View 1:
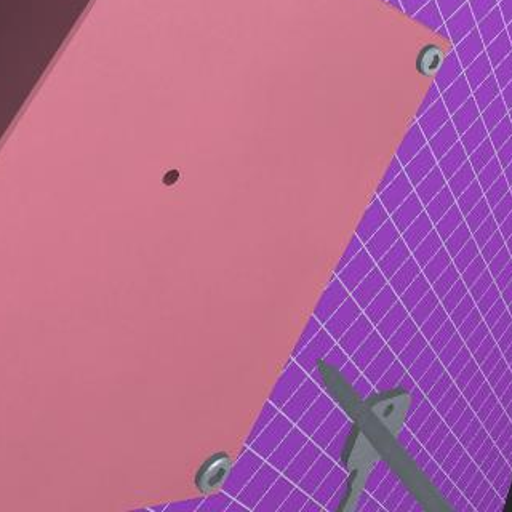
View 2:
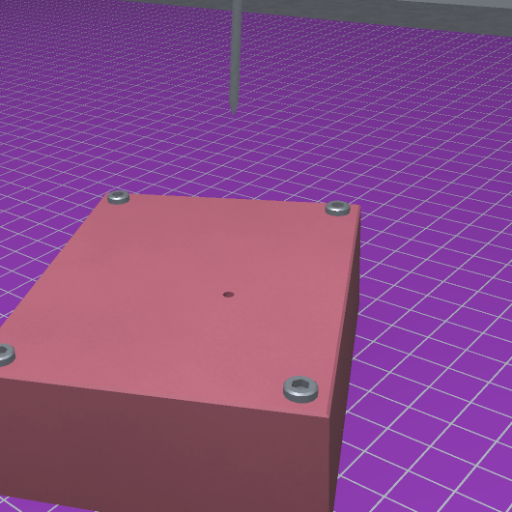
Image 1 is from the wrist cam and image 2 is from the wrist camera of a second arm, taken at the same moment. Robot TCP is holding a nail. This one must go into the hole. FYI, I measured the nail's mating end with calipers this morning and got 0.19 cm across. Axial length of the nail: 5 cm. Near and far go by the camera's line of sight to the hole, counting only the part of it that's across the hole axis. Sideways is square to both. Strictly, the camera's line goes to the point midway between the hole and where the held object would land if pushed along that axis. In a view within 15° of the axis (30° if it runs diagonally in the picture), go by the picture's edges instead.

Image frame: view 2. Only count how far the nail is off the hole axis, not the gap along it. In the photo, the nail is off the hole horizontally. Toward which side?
The right side

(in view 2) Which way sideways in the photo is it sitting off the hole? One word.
right

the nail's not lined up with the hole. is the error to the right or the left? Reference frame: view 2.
to the right

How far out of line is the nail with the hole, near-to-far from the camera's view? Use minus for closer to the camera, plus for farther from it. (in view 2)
+1 mm

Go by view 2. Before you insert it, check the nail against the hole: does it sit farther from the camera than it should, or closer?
Farther

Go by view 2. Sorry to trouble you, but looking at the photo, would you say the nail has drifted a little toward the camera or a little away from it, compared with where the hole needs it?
away

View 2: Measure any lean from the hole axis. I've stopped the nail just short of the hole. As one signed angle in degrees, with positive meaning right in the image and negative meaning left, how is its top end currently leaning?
4°
